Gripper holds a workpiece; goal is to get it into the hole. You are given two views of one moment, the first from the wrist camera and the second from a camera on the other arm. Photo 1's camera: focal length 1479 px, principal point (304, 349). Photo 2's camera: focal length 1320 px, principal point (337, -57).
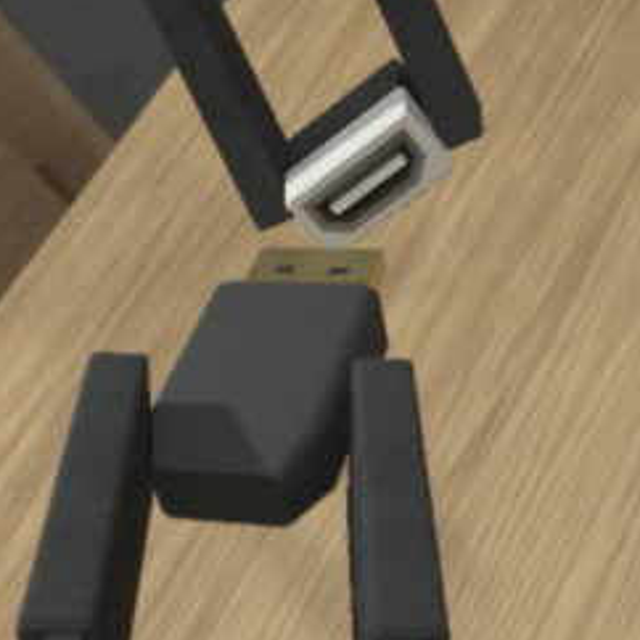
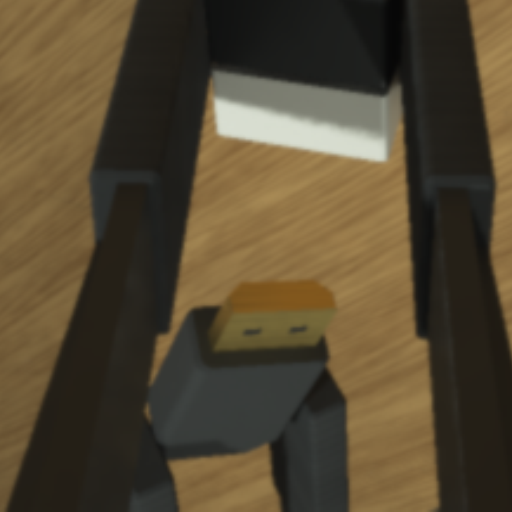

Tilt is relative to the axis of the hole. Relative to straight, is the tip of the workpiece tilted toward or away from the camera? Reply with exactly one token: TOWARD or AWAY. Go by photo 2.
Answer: TOWARD
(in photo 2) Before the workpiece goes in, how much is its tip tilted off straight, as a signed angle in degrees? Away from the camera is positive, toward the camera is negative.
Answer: -7°
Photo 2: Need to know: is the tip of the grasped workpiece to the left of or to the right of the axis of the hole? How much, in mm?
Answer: 5 mm left
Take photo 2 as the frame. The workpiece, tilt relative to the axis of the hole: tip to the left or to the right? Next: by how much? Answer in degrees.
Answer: 20° right
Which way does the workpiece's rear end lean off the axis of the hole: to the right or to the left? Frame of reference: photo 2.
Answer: left
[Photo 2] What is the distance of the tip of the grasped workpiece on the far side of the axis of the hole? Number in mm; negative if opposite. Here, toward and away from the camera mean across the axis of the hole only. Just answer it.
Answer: -4
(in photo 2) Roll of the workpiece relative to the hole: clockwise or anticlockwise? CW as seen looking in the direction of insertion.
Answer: clockwise
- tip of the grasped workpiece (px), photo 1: (326, 263)
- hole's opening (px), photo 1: (368, 187)
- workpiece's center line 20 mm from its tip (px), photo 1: (272, 382)
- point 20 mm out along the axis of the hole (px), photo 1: (375, 253)
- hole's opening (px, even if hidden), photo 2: (312, 119)
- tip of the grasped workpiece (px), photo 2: (282, 296)
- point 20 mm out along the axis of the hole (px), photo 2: (317, 237)
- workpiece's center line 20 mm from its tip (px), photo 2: (235, 376)
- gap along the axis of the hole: 26 mm
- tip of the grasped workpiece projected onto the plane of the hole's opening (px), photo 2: (271, 144)
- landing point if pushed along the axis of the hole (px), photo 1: (323, 175)
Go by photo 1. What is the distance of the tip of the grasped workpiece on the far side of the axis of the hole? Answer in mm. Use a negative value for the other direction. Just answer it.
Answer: -2
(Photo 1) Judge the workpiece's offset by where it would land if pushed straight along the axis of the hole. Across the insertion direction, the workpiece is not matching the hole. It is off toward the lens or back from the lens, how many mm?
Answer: Toward the lens, 2 mm.
